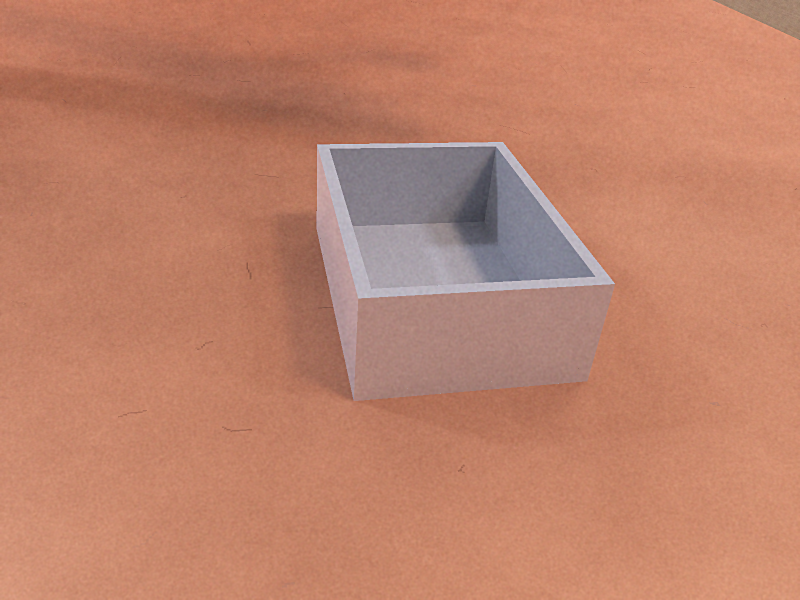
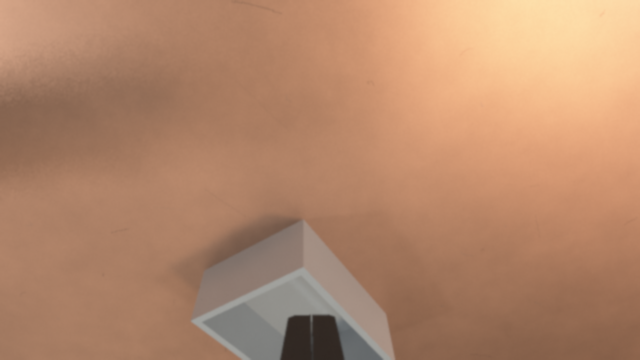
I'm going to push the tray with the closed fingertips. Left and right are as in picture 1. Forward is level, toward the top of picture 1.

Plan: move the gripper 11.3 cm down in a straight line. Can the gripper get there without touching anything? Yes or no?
No
